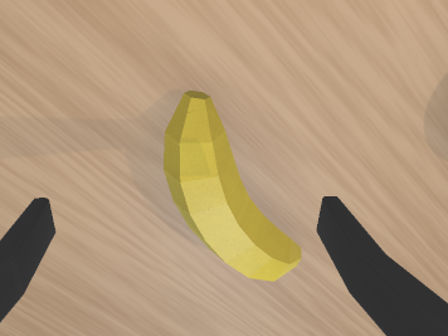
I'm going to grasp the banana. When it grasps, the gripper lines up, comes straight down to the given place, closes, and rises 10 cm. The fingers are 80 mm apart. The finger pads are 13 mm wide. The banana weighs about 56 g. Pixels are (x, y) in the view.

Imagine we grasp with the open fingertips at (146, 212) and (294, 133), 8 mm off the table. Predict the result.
It's held firmly, and lifts cleanly.
